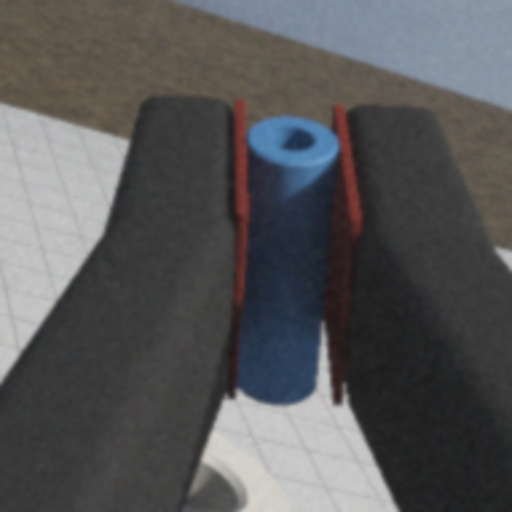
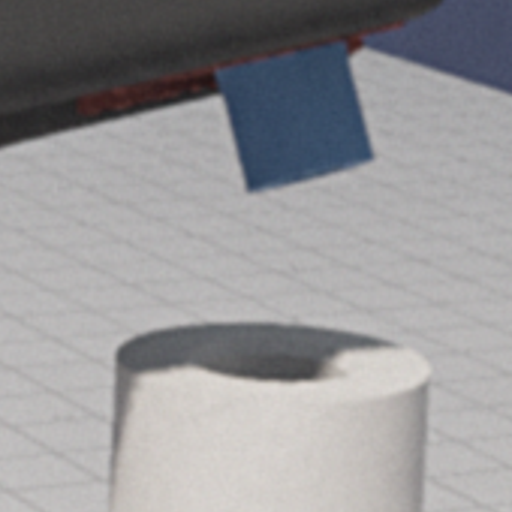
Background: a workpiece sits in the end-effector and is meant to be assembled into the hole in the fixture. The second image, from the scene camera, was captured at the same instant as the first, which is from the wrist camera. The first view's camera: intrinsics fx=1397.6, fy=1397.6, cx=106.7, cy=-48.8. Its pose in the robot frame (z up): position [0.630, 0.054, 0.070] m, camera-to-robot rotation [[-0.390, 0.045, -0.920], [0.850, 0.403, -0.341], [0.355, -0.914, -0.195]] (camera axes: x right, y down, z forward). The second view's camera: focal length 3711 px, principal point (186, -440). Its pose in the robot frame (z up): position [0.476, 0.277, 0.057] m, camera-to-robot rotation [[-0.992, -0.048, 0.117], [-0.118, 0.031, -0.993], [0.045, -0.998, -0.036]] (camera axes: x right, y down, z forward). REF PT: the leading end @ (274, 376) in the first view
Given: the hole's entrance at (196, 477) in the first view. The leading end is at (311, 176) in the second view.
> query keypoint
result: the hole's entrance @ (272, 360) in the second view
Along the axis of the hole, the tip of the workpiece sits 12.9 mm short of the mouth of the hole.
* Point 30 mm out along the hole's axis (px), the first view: (308, 220)
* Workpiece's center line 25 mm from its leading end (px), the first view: (290, 165)
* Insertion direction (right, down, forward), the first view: [-0.36, 0.91, 0.20]
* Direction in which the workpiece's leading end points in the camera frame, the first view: [-0.01, 0.92, 0.39]
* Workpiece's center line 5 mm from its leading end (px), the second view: (291, 101)
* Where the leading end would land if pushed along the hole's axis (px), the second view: (302, 373)
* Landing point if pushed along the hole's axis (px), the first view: (227, 483)
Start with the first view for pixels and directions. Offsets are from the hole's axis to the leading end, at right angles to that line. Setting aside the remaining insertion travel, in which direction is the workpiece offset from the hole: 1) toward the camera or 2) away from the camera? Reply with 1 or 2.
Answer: 2
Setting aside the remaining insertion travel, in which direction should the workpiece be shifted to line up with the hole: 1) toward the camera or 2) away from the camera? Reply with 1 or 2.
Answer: 1
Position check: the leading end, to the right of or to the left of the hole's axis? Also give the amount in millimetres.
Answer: Right, 3 mm
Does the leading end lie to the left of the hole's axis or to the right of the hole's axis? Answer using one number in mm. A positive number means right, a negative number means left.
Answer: 3
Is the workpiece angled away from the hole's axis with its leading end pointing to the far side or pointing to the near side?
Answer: Far side
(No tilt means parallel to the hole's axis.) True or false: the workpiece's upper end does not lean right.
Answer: true
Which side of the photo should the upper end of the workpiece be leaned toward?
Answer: The right.
